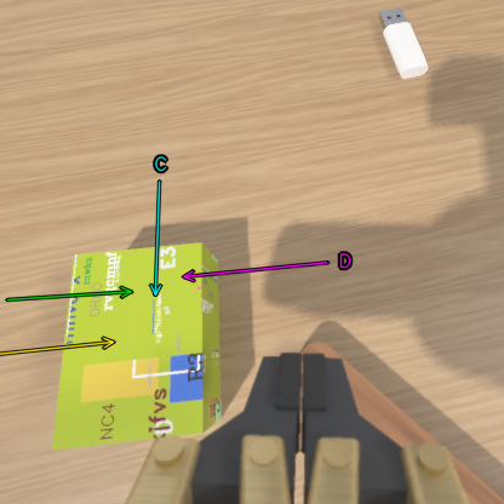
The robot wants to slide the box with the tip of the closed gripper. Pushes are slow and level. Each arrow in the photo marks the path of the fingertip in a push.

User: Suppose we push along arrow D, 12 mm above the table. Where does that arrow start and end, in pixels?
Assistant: From (327, 262) to (183, 276)

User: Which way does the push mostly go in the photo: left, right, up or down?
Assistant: left

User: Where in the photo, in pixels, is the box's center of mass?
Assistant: (149, 338)

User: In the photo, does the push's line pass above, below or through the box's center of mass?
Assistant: Above it

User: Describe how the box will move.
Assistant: It slides, and turns counterclockwise by about 25° (seen from above).
